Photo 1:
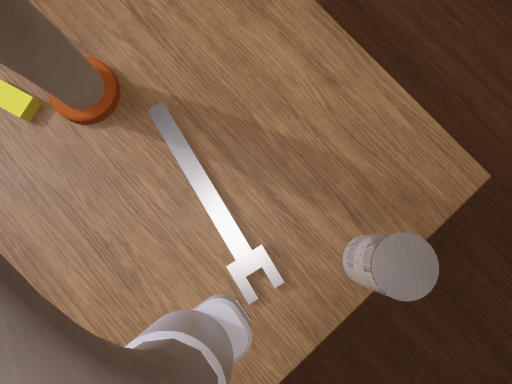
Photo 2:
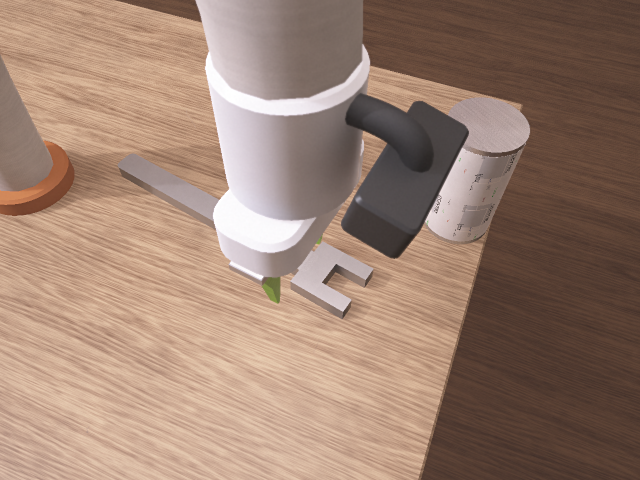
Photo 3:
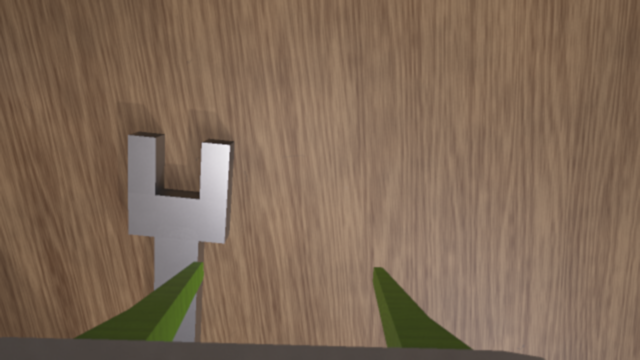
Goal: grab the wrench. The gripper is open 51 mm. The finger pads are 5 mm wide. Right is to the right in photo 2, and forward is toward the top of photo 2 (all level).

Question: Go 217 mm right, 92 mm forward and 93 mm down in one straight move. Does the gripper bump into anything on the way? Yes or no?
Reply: Yes
